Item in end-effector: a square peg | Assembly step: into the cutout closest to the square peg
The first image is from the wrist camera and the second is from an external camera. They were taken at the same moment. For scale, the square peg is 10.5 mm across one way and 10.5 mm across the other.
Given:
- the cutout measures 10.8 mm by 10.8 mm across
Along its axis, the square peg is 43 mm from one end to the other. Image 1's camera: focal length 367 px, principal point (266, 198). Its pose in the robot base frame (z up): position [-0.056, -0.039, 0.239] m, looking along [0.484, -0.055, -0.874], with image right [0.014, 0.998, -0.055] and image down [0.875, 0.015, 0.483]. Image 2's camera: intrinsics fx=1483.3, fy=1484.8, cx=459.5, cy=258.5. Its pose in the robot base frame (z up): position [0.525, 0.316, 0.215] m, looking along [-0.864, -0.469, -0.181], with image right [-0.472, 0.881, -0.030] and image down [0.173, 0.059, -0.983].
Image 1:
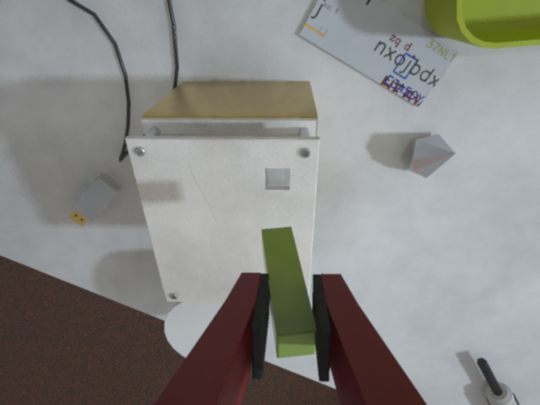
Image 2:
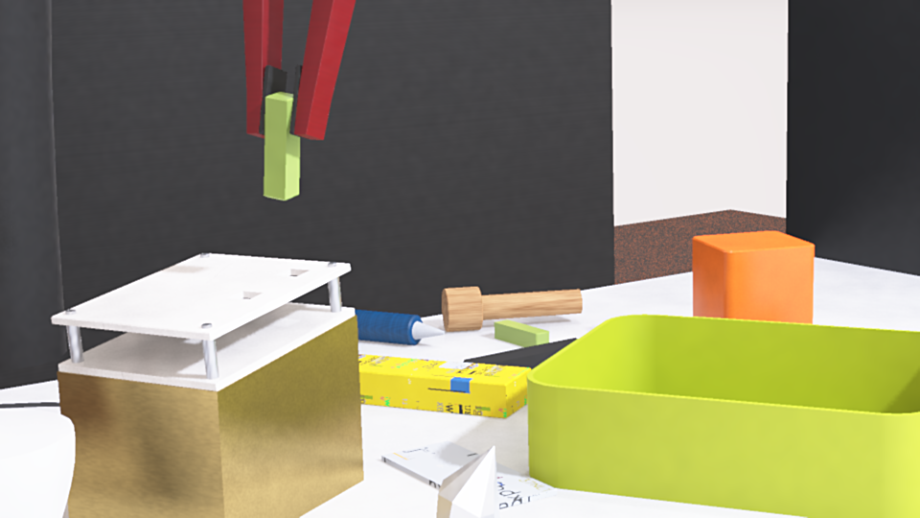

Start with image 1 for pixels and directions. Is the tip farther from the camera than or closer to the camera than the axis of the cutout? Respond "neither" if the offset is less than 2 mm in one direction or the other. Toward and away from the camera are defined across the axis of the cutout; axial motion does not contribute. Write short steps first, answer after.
Image 1: tip at (276, 238), cutout at (277, 179)
Image 2: tip at (281, 195), cutout at (293, 272)
Let g be the gap along the axis, d the offset away from image 1's camera, and s the offset to the right in image 1
s ≈ 0.8 mm
In image 1 it looks 20.9 mm out along the axis: 0.52 g + 0.86 d = 20.9
In image 2 it looks 32.4 mm out along the axis: 0.97 g - 0.2 d - 0.16 s = 32.4
Solving: g = 34.3 mm, d = 3.6 mm
Answer: Farther
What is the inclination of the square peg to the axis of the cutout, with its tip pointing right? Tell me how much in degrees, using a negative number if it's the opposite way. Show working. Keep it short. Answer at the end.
Tip at (276, 238)
30 mm back along its center line: (289, 306)
If it were straight, that would be at (273, 305)
The difference has a component of 16.0 px right
At about 3.48 px/mm, that's 16.0 / 3.48 = 4.6 mm
Its back end leans asin(4.6 / 30) = 9° that way, so its tip points left
Answer: -9
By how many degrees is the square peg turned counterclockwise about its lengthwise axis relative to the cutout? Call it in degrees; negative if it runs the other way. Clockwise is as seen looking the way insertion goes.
+1
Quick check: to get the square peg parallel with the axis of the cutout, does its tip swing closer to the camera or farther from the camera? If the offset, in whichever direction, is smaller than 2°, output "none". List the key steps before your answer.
If it were straight, the square peg would be seen about 40° from end-on
It's seen about 41° from end-on
Its back end leans 41 - 40 = 1° farther from the camera, so its tip points closer to the camera
Answer: none
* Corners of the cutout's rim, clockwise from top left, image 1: (264, 168), (290, 168), (289, 190), (265, 189)
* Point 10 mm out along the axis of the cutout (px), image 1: (276, 192)
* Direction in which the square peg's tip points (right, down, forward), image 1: [-0.10, -0.56, 0.82]
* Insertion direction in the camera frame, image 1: [0.05, -0.56, 0.83]
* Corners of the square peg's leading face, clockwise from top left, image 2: (265, 196), (278, 191), (296, 195), (284, 200)
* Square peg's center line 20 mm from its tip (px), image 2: (282, 149)
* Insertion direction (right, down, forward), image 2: [0.07, 0.96, 0.26]
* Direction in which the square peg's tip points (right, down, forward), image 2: [-0.06, 0.94, 0.33]
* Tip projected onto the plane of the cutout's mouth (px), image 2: (289, 275)
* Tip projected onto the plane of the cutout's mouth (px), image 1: (278, 186)
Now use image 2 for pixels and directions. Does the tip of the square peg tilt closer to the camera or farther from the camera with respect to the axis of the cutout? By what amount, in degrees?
6° farther
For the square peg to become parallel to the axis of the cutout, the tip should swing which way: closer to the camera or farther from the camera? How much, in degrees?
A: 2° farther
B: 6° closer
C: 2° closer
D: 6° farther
B
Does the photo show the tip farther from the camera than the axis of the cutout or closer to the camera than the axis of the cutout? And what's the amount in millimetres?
3.4 mm closer
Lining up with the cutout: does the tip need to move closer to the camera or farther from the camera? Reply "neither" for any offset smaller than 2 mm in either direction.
Farther
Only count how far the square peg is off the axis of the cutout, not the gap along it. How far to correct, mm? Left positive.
-1.7 mm
